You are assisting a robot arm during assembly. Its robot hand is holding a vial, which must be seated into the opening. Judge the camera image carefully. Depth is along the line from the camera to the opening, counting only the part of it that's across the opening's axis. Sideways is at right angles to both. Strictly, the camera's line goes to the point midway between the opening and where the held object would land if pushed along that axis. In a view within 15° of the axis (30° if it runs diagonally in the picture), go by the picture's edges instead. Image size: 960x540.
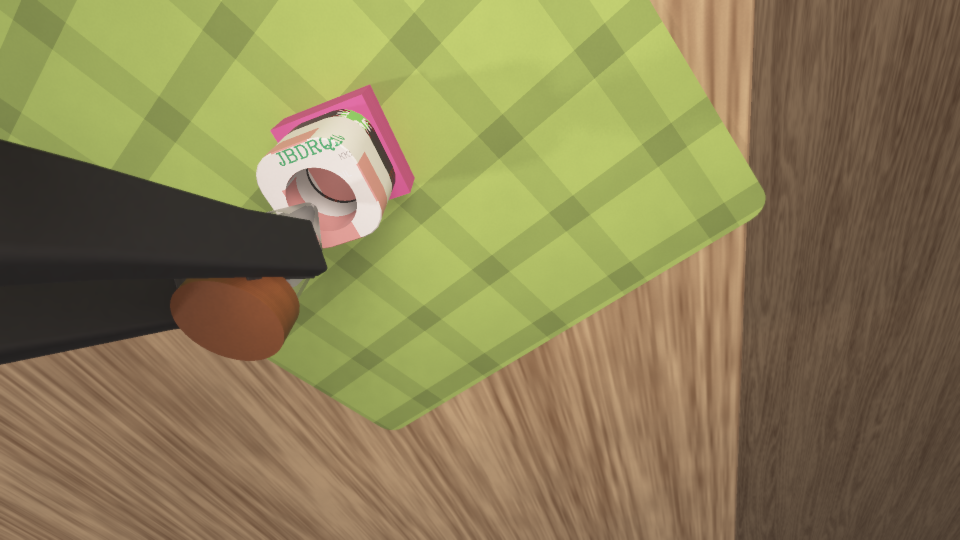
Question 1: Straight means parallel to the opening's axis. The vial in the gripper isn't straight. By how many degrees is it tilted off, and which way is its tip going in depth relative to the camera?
4°, tip toward the camera

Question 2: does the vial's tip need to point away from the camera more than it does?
yes

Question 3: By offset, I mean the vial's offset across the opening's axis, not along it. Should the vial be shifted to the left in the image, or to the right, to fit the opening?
It should be shifted to the right.

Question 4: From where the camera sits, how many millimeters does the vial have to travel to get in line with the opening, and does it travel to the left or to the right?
1.7 mm, to the right

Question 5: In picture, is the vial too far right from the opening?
No
